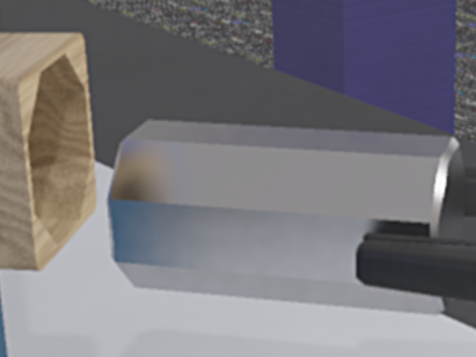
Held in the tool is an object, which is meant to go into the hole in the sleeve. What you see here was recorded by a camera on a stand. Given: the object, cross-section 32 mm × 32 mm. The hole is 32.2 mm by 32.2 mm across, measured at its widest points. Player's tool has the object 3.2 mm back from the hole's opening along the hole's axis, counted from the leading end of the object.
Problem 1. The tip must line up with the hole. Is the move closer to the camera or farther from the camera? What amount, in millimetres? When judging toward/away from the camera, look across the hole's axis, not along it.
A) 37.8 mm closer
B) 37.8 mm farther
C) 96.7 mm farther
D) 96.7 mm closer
A

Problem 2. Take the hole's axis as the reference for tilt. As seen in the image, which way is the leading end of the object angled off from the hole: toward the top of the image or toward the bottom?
top

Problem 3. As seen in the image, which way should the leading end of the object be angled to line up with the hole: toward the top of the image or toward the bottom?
bottom

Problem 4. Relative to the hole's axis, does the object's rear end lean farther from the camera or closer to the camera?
Closer

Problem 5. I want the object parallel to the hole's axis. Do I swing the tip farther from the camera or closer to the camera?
Closer
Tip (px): [136, 203]
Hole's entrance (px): [61, 149]
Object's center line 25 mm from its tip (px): [251, 212]
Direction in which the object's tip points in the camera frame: [-0.95, -0.09, 0.30]
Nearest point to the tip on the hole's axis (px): [77, 149]
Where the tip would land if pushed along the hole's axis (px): [121, 203]
